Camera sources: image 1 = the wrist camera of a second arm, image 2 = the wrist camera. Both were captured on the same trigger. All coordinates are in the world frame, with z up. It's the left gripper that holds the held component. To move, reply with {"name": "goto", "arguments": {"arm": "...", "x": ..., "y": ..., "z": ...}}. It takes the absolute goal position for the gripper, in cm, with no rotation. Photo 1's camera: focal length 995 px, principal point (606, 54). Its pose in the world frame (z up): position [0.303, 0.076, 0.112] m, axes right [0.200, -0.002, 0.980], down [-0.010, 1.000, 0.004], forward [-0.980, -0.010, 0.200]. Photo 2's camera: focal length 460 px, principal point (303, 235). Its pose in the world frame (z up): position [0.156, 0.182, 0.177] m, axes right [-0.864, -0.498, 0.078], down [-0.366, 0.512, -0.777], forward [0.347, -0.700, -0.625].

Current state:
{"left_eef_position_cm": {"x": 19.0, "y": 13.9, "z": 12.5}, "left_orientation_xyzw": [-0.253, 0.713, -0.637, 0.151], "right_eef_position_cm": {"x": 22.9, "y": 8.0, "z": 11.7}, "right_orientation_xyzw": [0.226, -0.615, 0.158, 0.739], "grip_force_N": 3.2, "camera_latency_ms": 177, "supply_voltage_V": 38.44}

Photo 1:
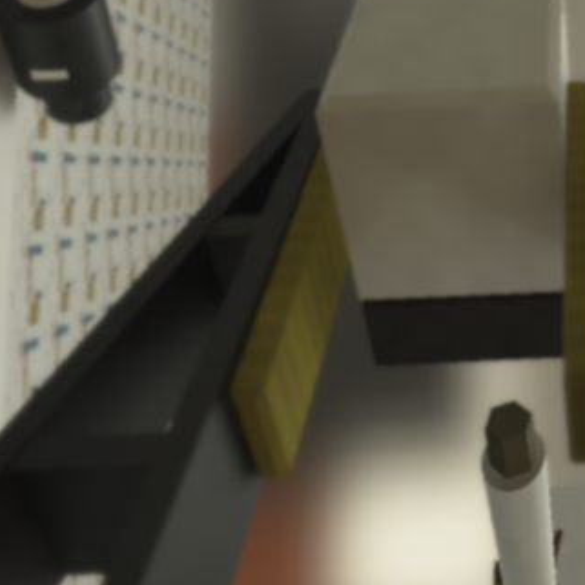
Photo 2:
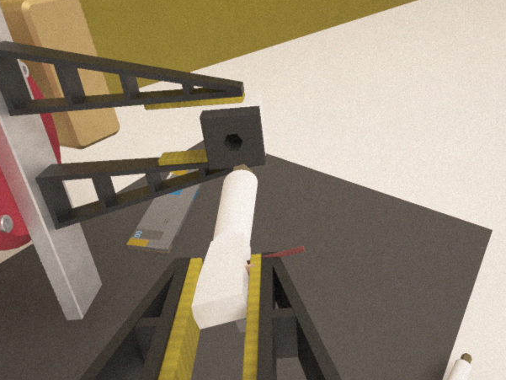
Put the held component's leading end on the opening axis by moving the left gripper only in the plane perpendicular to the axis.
{"name": "goto", "arguments": {"arm": "left", "x": 19.3, "y": 14.1, "z": 12.5}}
